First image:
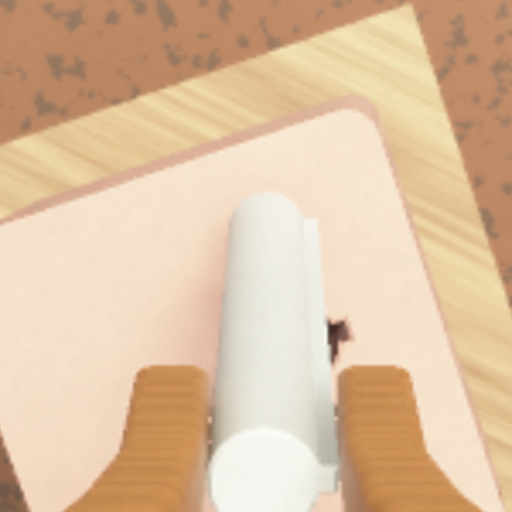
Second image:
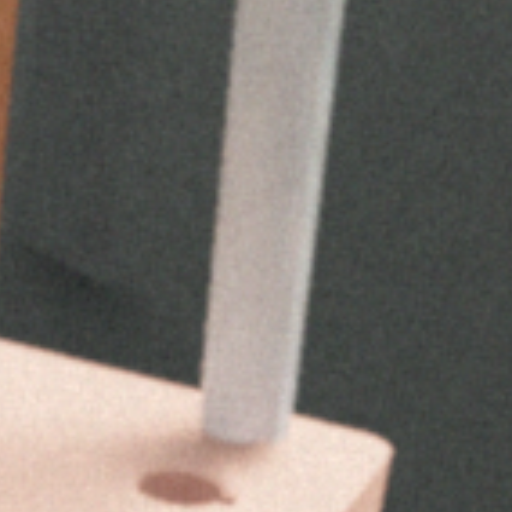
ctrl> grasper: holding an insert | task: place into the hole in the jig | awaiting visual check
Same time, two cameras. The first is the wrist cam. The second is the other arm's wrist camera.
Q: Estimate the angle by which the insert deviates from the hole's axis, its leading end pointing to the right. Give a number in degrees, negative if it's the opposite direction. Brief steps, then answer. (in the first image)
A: Leading end at (266, 227)
50 mm back along its center line: (264, 377)
If it were straight, that would be at (231, 292)
The difference has a component of 32.5 px to the right
At about 10.83 px/mm, that's 32.5 / 10.83 = 3.0 mm
Its tail end leans asin(3.0 / 50) = 3° that way, so its leading end points to the left
Final answer: -3
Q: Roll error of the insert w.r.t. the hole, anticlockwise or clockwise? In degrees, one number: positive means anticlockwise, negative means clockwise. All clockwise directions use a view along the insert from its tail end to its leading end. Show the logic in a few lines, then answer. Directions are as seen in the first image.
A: Across its leading end, its midline runs from (226, 229) to (307, 226)
Matched to the hole, that would run from (228, 240) to (305, 215)
So it's rolled about 17° clockwise
Final answer: -17
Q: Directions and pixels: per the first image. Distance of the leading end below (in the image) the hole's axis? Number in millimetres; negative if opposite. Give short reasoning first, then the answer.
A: Leading end at (266, 227), hole at (299, 346)
Gap along the axis ≈ 2.0 mm
Pushed straight in, it lands at (267, 226)
Its miss has a component of 120.2 px toward the top of the picture
Scale that way ≈ 8.06 px/mm
Offset = 120.2 / 8.06 = 14.9 mm
Final answer: -14.9
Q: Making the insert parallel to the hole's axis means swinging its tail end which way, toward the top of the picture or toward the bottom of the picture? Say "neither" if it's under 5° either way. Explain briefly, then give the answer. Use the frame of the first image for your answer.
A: Leading end at (266, 227)
50 mm back along its center line: (264, 377)
If it were straight, that would be at (231, 292)
The difference has a component of 86.8 px toward the bottom of the picture
At about 10.68 px/mm, that's 86.8 / 10.68 = 8.1 mm
Its tail end leans asin(8.1 / 50) = 9° that way, so its leading end points toward the top of the picture
Final answer: Up
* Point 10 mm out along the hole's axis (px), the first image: (296, 362)
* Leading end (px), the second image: (239, 423)
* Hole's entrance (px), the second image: (179, 484)
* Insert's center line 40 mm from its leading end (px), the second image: (274, 97)
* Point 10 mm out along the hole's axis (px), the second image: (192, 401)
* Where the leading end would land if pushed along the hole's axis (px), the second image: (236, 439)
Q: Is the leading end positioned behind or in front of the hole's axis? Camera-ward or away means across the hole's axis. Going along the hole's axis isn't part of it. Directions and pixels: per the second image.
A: Behind
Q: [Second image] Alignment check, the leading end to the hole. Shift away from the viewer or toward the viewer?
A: Toward
